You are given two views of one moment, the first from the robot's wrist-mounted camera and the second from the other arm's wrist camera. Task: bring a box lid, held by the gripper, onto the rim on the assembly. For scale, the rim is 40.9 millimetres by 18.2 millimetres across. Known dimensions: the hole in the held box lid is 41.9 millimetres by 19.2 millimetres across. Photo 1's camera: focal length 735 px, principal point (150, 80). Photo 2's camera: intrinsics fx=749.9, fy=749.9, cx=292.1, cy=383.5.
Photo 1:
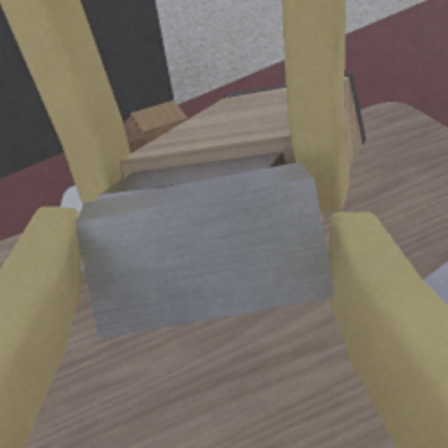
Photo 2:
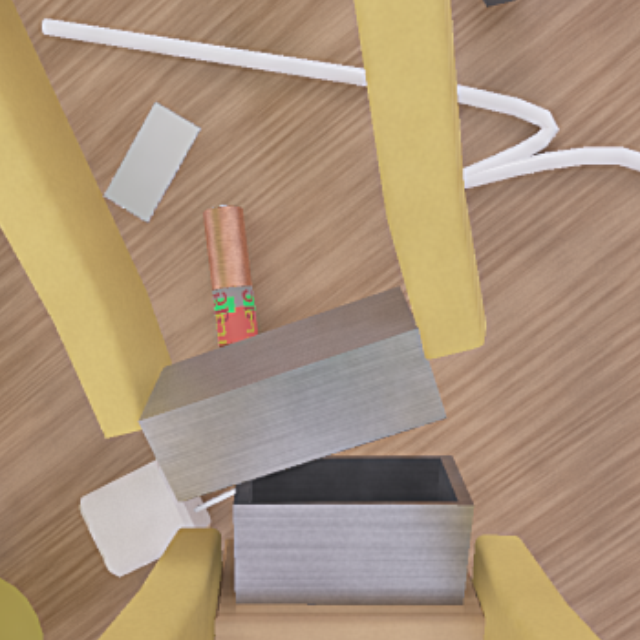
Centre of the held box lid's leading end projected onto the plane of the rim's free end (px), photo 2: (307, 478)
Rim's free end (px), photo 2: (349, 478)
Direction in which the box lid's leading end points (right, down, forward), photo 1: [0.04, -0.07, 1.00]
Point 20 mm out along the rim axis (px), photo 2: (353, 375)
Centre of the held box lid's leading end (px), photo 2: (308, 430)
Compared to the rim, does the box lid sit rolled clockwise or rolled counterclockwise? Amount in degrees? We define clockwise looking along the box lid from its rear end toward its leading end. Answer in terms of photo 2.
1° clockwise
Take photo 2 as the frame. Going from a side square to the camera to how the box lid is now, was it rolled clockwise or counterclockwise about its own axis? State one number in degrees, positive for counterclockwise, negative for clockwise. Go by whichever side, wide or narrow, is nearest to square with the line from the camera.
-9
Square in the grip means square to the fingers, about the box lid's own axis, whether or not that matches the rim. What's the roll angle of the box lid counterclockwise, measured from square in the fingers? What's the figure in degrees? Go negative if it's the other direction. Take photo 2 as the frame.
12
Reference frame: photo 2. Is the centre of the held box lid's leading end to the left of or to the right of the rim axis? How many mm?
7.5 mm left
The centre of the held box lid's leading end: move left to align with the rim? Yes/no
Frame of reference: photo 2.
No
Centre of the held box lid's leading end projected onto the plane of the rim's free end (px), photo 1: (215, 221)
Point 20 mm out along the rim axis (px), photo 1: (151, 255)
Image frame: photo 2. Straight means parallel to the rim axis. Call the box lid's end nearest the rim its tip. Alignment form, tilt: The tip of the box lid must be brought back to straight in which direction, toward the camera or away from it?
The tip must be brought back 2° toward the camera.
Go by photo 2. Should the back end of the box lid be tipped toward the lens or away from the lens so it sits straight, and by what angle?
Away from the lens, 2°
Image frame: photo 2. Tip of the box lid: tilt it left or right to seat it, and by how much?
Left by 20°
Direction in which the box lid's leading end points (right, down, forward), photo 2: [0.34, 0.87, 0.36]
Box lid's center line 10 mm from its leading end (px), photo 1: (203, 249)
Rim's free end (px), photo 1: (184, 223)
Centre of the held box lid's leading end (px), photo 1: (202, 235)
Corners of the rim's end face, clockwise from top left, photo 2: (239, 454), (452, 455), (474, 505), (233, 504)
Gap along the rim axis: 9.5 mm
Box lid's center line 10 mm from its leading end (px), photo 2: (289, 381)
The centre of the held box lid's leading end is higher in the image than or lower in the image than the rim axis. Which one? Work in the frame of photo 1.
Higher
